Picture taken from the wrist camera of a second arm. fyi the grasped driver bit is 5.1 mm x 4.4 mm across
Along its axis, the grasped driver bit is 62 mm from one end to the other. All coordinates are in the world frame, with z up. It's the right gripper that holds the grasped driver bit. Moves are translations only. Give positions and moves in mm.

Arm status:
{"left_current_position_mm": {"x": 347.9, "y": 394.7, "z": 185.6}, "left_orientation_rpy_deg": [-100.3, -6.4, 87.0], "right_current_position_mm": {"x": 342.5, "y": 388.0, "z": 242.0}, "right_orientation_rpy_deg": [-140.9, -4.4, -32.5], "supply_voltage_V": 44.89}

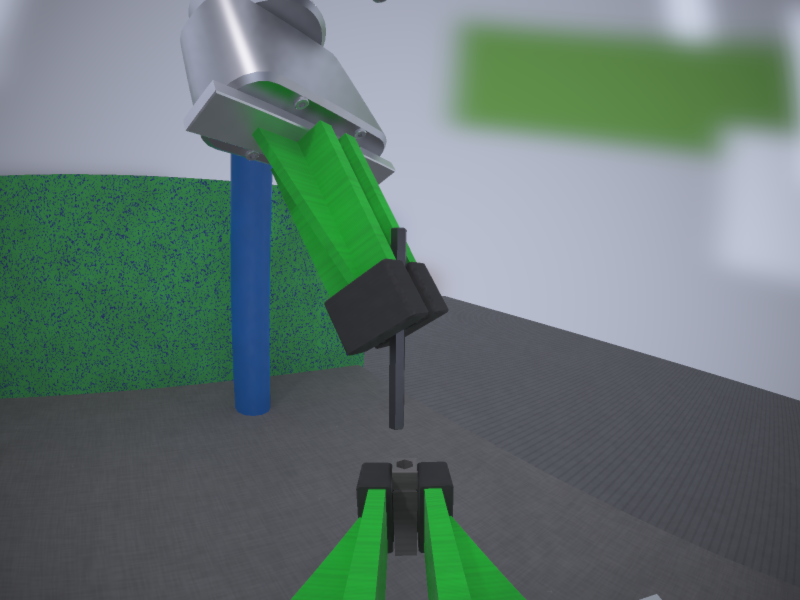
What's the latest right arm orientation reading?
[-140.9, -4.4, -32.5]
